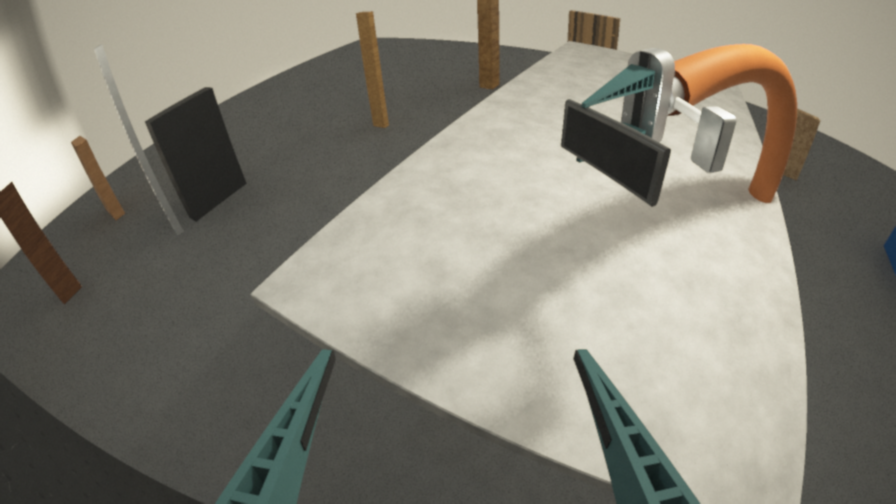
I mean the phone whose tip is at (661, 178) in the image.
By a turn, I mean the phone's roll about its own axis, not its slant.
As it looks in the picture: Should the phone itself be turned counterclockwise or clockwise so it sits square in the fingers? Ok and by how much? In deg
Counterclockwise, 4°

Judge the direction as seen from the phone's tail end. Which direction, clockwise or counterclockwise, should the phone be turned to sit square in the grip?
Clockwise
